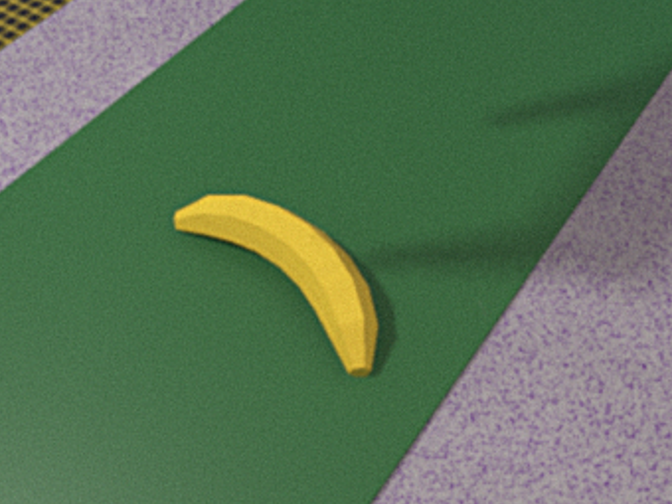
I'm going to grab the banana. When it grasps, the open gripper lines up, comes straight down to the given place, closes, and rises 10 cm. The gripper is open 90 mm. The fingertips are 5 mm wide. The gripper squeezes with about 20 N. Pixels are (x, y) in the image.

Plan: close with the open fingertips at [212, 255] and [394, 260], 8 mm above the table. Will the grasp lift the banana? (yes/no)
yes
